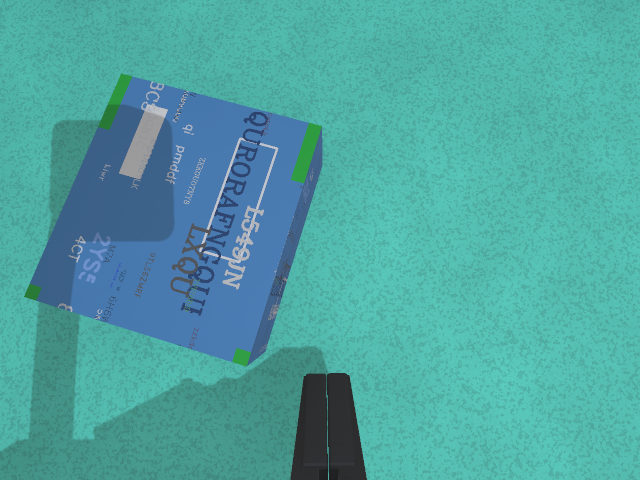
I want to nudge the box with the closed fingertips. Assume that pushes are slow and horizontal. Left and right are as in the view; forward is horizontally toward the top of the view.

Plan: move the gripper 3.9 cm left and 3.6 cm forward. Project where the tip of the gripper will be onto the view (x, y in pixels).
(222, 286)

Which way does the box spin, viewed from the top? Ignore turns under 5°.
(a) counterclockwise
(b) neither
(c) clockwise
c
